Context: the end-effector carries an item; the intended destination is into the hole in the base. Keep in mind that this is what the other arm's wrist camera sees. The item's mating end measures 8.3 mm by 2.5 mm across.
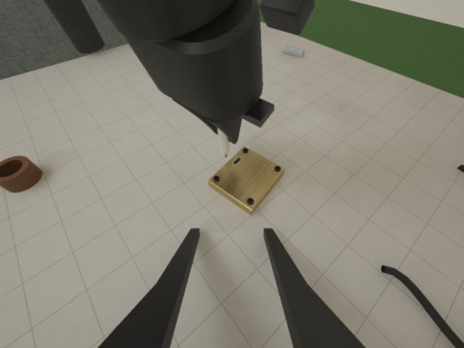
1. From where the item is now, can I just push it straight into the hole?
Not yet. Tilt the item's tail end 4° to the right and 3° further from the camera, pivoting on its tip. Twist it 30° clockwise, as seen from its tail end. Shift the item 10.1 mm to the right and 7.4 mm nearer to the camera. Then guide it straight in.
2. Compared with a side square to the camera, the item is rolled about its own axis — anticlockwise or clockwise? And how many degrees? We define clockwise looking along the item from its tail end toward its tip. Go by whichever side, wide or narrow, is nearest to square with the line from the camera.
Hard to tell from this view: probably between 22° clockwise and 13° anticlockwise. I'd look again from closer, or from another side.
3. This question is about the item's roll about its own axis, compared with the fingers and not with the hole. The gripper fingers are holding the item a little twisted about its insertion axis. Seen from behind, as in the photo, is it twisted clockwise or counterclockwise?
Counterclockwise
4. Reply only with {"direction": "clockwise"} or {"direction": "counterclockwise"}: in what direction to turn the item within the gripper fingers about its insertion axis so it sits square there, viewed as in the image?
{"direction": "clockwise"}
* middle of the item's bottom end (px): (226, 154)
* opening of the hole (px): (237, 161)
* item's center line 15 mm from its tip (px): (225, 143)
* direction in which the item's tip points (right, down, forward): [0.06, 0.56, 0.83]
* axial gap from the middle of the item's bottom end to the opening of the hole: 1.1 mm
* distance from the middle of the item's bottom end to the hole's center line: 12.5 mm
